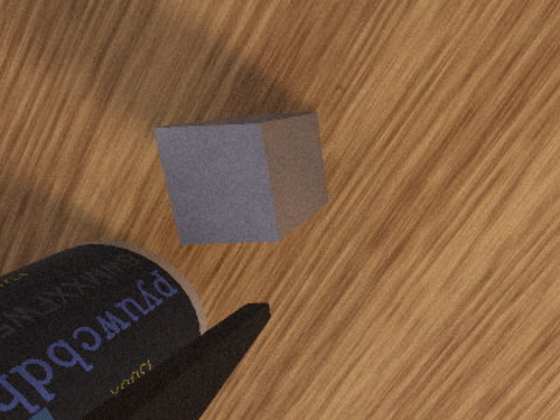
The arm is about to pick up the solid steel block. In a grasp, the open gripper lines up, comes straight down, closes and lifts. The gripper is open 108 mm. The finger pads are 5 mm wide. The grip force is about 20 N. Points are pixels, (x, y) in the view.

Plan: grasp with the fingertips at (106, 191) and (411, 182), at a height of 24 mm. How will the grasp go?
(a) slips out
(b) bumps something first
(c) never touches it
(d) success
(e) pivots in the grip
d
